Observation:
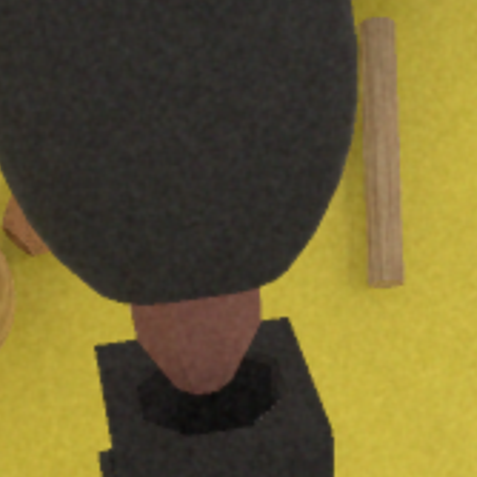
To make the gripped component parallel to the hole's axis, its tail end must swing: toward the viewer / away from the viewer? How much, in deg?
0.0°
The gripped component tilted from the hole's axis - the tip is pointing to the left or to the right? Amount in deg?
0.1° right
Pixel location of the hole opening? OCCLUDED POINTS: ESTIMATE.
[207, 386]
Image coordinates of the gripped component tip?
[202, 377]
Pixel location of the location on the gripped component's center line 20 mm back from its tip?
[179, 169]
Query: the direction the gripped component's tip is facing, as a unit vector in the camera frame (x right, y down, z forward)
[0.04, 0.72, 0.69]
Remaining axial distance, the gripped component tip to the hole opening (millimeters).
1.1 mm
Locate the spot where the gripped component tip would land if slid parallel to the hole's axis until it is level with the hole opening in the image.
[203, 386]
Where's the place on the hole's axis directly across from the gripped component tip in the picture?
[206, 376]
